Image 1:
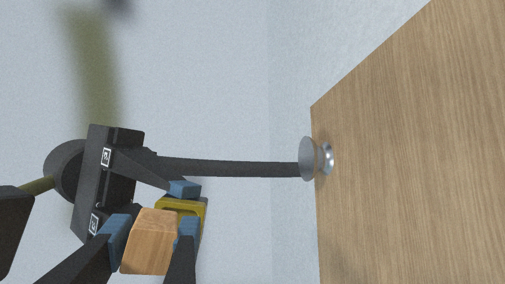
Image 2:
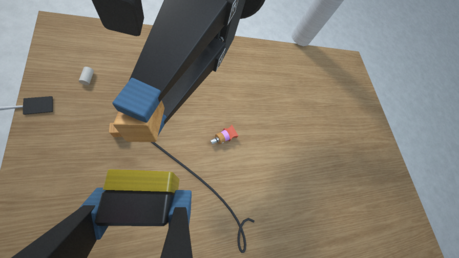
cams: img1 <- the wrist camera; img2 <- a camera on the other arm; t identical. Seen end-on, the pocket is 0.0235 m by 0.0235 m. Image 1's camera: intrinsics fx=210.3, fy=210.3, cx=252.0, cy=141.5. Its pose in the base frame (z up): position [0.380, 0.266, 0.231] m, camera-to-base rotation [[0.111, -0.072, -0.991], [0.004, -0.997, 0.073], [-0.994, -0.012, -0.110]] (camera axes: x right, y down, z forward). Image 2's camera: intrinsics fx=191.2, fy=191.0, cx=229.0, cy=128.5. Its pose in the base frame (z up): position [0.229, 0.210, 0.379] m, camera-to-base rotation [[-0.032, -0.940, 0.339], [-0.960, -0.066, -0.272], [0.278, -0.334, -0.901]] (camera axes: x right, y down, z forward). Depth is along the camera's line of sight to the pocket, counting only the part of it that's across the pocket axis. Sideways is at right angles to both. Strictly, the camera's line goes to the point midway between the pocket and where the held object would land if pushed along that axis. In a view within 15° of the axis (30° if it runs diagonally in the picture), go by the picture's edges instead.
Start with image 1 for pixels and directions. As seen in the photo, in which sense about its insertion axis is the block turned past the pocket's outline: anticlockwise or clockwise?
clockwise

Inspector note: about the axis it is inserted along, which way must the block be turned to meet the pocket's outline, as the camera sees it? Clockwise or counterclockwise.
counterclockwise

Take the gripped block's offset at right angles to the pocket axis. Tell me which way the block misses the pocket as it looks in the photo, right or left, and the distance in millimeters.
Left, 5.6 millimeters

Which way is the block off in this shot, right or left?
It's off to the left.

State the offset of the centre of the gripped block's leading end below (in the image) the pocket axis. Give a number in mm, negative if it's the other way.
-9.4

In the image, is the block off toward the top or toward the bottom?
Top

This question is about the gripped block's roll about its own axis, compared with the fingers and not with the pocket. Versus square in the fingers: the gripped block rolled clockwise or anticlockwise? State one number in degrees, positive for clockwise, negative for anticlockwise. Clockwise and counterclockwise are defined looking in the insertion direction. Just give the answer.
11

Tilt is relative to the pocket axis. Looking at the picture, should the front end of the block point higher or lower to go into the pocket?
lower

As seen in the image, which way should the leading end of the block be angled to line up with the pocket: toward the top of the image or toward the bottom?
bottom
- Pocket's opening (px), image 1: (176, 228)
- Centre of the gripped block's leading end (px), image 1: (155, 226)
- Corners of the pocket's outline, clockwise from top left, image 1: (160, 206), (198, 211), (192, 249), (153, 245)
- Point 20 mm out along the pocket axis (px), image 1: (167, 243)
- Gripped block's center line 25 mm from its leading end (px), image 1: (149, 251)
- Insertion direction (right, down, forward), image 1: [-0.12, 0.01, 0.99]
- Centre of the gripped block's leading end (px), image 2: (136, 133)
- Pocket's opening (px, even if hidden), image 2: (148, 174)
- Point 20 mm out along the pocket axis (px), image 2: (154, 140)
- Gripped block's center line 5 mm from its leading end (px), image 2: (138, 126)
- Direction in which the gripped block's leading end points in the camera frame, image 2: [0.01, 0.83, -0.56]
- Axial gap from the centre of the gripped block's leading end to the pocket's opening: 20.8 mm
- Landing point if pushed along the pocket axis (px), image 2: (128, 172)
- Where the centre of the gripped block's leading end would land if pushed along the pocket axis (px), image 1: (167, 213)

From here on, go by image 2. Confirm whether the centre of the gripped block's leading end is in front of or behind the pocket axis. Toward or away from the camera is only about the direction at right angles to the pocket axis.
In front

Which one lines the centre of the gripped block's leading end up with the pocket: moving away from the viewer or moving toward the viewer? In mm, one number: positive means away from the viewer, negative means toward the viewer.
4.2
